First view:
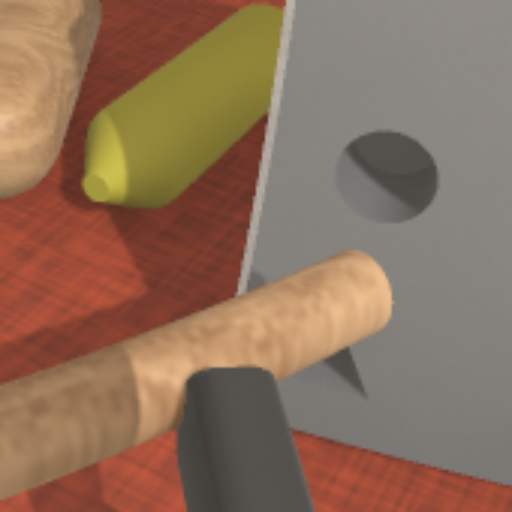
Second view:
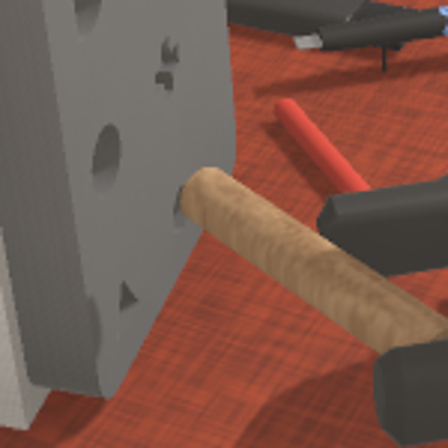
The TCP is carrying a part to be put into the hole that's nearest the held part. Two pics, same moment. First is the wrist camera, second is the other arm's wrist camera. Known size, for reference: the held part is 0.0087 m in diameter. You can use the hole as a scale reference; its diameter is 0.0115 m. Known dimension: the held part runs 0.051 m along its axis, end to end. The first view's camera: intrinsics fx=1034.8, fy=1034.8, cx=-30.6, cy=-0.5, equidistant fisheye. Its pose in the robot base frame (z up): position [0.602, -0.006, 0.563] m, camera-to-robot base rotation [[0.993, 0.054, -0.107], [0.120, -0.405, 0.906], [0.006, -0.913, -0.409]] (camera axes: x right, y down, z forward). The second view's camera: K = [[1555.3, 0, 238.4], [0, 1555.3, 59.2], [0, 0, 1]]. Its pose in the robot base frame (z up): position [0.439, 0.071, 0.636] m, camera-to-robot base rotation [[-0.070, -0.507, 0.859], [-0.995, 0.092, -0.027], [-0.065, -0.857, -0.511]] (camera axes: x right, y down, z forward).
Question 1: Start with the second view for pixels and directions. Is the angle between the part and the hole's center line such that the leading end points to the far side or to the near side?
Far side
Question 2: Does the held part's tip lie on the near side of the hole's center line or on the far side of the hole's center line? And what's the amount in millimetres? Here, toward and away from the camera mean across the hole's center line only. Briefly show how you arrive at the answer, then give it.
The second view: leading end at (200, 191), hole at (106, 160)
The first view: leading end at (363, 289), hole at (386, 178)
Let g be the gap along the axis, d the offset away from the second view's camera, and s the offset downward in the second view
s ≈ 2.8 mm
In the second view it looks 14.7 mm out along the axis: 0.93 g + 0.36 d = 14.7
In the first view it looks 0.9 mm across the axis (right is positive): 0.81 d - 0.58 s = 0.9
Solving: g = 14.6 mm, d = 3.1 mm
Answer: Far side, 3.1 mm
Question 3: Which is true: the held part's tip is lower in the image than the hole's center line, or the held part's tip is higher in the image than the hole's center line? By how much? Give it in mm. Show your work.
Leading end at (200, 191), hole at (106, 160)
Gap along the axis ≈ 14.5 mm
Pushed straight in, it lands at (111, 179)
Its miss has a component of 18.3 px toward the bottom of the picture
Scale that way ≈ 6.57 px/mm
Offset = 18.3 / 6.57 = 2.8 mm
Answer: Lower, 2.8 mm
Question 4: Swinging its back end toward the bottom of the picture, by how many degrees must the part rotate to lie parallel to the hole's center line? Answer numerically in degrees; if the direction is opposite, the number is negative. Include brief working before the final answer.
Leading end at (200, 191)
30 mm back along its center line: (331, 280)
If it were straight, that would be at (396, 217)
The difference has a component of 68.6 px toward the bottom of the picture
At about 7.12 px/mm, that's 68.6 / 7.12 = 9.6 mm
Its back end leans asin(9.6 / 30) = 19° that way, so its leading end points toward the top of the picture
Answer: -19
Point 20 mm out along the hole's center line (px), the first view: (354, 288)
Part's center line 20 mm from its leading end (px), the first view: (205, 361)
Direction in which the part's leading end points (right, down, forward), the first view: [0.89, -0.16, 0.43]
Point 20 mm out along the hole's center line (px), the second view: (231, 176)
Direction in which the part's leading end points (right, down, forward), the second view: [-0.61, -0.35, 0.71]
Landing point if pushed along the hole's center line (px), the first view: (385, 211)
